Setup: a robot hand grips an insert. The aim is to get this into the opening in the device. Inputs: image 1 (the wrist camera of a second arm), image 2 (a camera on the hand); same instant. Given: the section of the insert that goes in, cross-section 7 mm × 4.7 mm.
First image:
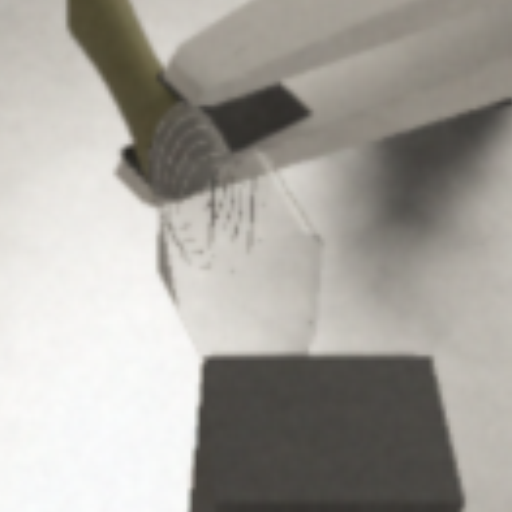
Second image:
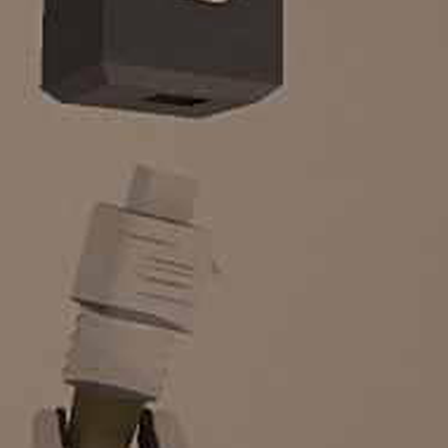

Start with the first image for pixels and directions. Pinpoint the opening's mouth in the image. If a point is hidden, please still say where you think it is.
[327, 430]
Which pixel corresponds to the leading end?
[284, 343]
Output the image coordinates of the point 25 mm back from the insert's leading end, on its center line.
[193, 181]
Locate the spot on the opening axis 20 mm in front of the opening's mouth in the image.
[299, 257]
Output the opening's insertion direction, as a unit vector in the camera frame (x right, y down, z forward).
[0.00, 0.64, -0.77]
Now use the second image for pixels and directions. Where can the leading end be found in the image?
[167, 172]
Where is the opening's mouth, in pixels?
[174, 100]
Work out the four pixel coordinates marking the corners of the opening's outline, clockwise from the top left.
[138, 100], [158, 93], [211, 100], [189, 106]
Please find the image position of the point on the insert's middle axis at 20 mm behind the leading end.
[128, 324]
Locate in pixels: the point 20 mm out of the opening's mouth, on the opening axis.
[172, 259]
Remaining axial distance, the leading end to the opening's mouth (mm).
8.9 mm
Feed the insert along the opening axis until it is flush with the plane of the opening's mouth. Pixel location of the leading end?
[168, 104]
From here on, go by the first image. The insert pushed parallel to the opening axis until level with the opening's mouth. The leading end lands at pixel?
[296, 424]
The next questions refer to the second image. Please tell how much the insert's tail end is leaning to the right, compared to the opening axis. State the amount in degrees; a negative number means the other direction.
-13
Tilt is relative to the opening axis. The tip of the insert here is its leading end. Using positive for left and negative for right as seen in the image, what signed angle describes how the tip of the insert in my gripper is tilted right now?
-13°
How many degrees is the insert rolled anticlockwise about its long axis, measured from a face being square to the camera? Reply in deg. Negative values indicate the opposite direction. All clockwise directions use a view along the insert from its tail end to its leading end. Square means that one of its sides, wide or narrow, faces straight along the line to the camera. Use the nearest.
-29
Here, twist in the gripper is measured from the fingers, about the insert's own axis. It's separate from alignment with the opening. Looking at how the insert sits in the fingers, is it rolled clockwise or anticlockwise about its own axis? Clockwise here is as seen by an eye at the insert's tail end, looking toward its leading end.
clockwise
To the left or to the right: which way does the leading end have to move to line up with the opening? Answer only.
right
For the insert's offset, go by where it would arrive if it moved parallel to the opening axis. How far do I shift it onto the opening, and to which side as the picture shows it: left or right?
0.7 mm to the right
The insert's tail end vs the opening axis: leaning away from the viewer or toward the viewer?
away
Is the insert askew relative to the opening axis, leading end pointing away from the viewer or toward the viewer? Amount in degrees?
8° toward
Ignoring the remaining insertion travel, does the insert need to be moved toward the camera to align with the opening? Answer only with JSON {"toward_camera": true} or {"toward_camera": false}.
{"toward_camera": true}
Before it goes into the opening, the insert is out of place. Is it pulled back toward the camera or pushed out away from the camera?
Pushed out
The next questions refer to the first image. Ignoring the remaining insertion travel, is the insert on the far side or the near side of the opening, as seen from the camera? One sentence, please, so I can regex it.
It is on the near side.
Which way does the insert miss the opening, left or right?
left
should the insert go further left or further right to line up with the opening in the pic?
further right
